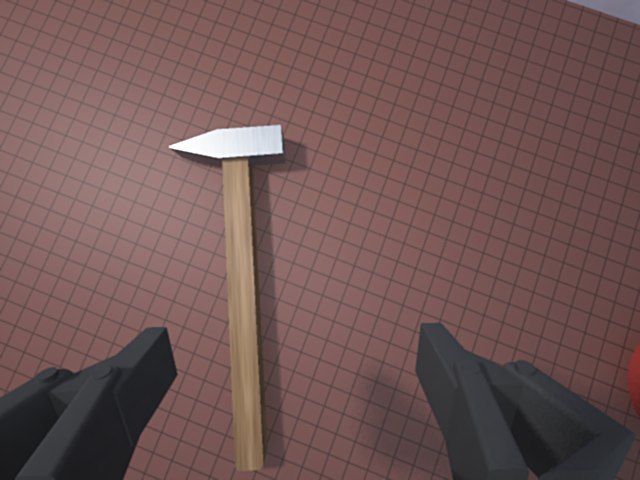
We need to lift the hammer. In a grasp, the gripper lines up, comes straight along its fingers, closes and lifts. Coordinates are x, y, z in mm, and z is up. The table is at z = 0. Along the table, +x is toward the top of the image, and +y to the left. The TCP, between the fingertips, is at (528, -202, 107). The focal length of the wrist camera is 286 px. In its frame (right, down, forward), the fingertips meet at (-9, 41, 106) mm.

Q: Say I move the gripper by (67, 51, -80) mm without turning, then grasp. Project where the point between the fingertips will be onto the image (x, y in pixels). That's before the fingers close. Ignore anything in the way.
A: (231, 212)

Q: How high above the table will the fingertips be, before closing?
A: 26 mm

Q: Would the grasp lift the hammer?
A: No

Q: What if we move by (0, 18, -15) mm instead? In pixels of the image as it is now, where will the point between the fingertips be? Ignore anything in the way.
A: (255, 339)

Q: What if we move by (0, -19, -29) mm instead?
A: (341, 332)

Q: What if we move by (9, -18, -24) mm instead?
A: (339, 315)

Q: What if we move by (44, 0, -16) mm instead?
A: (299, 236)

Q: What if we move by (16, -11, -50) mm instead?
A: (324, 293)

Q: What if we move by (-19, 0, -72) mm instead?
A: (305, 348)

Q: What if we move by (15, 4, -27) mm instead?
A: (292, 299)

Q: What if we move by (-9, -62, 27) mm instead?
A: (511, 413)
